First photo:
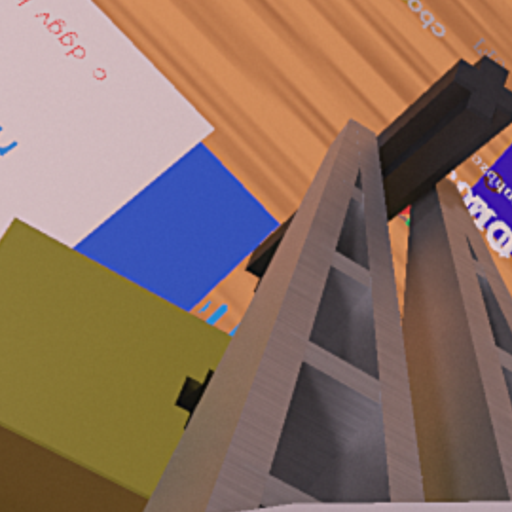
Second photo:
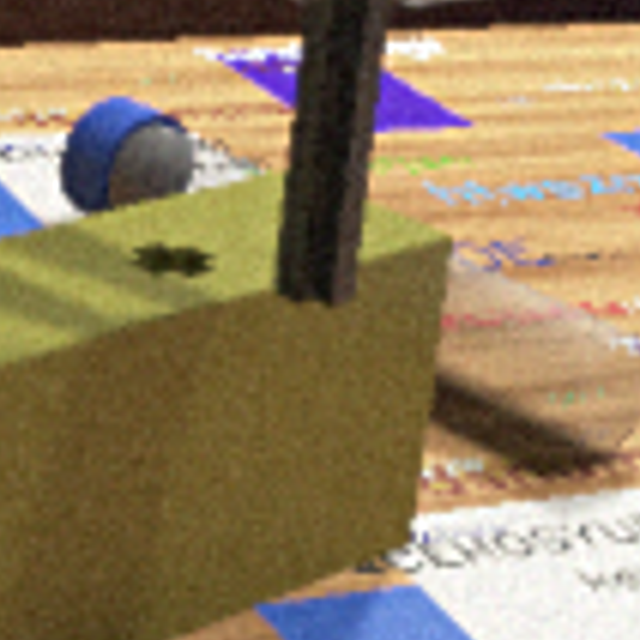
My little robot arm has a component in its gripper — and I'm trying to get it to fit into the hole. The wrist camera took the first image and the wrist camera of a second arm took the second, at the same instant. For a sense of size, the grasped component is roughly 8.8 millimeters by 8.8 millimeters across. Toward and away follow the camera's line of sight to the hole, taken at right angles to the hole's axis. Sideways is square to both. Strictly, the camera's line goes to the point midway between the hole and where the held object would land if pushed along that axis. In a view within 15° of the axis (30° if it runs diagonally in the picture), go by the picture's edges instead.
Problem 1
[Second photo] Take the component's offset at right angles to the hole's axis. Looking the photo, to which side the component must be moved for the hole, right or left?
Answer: Left

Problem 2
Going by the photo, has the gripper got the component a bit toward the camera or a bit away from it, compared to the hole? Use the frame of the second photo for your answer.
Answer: A bit toward the camera, 14.6 mm.

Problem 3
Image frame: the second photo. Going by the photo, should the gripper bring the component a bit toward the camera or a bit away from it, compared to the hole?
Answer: A bit away from the camera, 14.6 mm.

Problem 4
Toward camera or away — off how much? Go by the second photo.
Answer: 14.6 mm toward the camera.
